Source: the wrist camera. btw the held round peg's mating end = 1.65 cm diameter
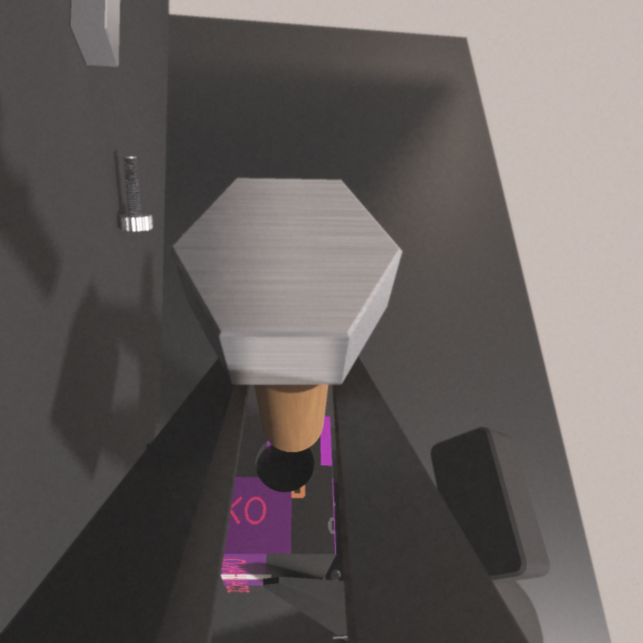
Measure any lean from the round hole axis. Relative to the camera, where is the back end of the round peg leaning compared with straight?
Toward the camera

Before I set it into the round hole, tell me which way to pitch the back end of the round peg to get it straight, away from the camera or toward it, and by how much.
Away from the camera by 6.0°

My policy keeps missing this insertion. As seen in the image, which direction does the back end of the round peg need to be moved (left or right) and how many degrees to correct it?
Right, 3.0 degrees

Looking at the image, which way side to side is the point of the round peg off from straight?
Right

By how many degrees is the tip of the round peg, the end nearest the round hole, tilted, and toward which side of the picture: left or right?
3.0° to the right

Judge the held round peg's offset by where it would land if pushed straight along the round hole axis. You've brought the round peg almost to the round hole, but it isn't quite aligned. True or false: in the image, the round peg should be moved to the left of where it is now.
True

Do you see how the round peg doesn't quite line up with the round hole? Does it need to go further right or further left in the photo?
It needs to go further left.
